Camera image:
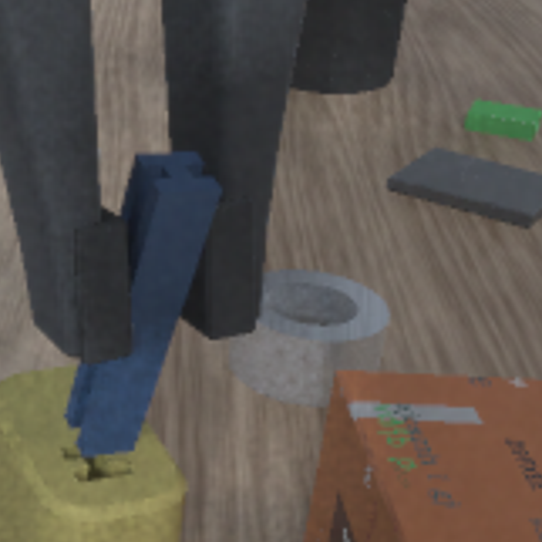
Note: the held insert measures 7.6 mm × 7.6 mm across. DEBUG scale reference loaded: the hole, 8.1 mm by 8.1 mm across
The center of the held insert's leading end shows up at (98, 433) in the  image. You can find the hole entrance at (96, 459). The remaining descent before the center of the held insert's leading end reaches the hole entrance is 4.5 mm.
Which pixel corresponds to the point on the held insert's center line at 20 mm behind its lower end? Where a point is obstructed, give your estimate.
(130, 327)
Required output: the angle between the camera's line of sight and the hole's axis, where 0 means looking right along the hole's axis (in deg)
53.2
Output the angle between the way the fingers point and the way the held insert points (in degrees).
24.9
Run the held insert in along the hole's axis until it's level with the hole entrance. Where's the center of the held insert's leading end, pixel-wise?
(96, 459)
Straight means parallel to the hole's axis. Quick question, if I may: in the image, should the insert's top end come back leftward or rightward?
It should come back 8.9° leftward.
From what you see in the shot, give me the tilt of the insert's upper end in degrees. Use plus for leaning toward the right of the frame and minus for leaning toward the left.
8.9°
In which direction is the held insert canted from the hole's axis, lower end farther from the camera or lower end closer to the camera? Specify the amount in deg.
10.6° farther
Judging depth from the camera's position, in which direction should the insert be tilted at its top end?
Away from the camera's position
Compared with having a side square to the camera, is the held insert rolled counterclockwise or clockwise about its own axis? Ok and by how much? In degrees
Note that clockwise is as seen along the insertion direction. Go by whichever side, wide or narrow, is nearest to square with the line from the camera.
31.7° counterclockwise
